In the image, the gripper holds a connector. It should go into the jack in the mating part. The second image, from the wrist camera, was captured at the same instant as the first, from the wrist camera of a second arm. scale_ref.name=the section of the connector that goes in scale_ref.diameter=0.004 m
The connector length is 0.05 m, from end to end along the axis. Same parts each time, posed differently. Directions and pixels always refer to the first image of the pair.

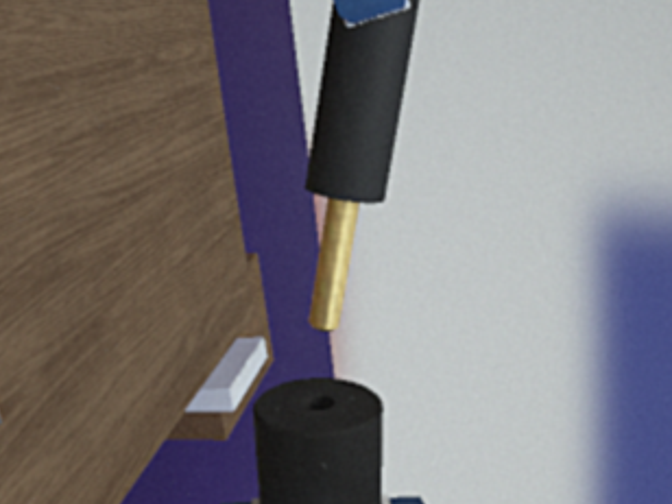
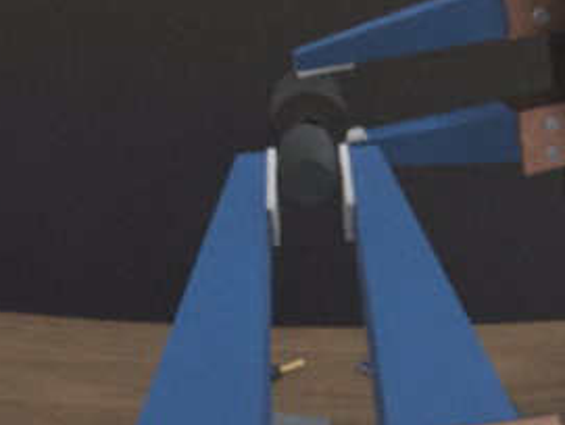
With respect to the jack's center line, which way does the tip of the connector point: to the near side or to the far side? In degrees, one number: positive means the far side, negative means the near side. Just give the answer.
1

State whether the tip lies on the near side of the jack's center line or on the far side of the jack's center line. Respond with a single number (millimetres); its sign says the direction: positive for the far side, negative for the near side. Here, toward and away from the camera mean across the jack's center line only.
1.1

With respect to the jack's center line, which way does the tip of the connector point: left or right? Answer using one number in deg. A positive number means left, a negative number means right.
10
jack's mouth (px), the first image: (317, 403)
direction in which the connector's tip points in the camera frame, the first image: [-0.14, 0.85, 0.50]

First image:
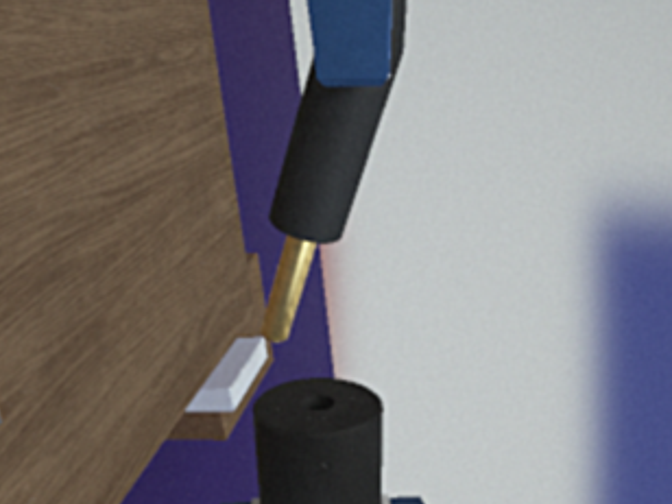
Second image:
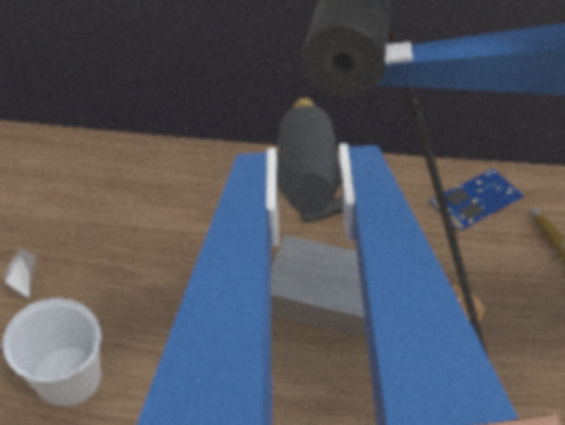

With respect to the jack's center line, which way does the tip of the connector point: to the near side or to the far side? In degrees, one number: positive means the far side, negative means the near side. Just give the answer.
13

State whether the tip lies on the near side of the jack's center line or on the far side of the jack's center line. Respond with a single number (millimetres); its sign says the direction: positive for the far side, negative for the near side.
8.8

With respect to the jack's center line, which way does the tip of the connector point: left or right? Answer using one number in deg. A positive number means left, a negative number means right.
16
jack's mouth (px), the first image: (317, 403)
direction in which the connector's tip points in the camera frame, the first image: [-0.26, 0.72, 0.64]
